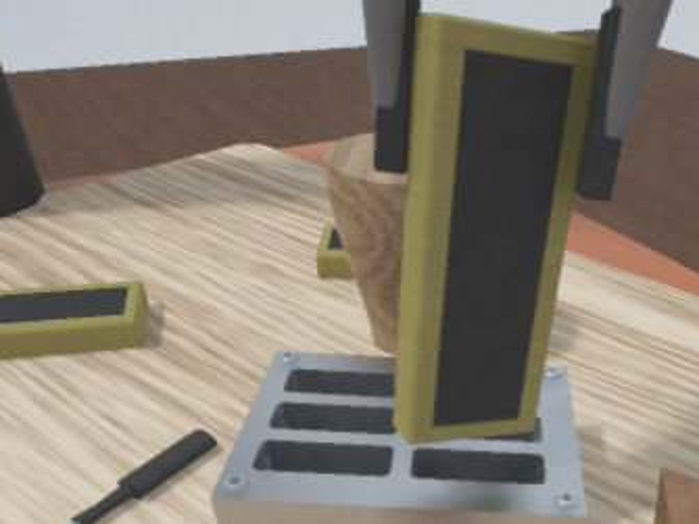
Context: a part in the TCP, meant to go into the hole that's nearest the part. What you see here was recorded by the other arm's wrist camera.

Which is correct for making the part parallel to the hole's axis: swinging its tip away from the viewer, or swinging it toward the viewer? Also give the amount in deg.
away, 11°
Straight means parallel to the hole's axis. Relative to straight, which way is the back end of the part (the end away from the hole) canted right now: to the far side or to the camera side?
Far side
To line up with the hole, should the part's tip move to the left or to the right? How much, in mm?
right, 4.4 mm
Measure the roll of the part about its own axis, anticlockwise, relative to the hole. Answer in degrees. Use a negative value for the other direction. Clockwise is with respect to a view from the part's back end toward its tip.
25
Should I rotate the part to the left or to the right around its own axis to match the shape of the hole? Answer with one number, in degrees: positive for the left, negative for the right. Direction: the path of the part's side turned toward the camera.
25
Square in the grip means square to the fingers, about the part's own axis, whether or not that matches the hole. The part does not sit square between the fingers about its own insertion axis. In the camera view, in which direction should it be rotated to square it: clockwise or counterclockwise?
Clockwise
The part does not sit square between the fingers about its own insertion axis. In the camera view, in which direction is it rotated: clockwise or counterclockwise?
Counterclockwise
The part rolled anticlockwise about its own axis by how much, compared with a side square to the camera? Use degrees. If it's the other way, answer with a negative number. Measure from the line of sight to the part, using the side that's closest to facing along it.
27
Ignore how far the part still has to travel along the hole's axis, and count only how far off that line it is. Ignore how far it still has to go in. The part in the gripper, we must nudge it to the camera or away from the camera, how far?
Away from the camera, 2.4 mm.
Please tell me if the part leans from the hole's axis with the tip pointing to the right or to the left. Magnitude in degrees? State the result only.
left, 3°
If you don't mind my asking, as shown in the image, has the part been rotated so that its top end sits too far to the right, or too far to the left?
Its top end sits 3° too far to the right.
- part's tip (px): [464, 429]
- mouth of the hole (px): [478, 465]
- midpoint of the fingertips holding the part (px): [493, 181]
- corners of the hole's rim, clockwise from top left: [413, 447], [543, 454], [546, 485], [408, 478]
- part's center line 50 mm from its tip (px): [486, 240]
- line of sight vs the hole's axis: 50°
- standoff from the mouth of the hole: 15.0 mm
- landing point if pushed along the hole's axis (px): [463, 470]
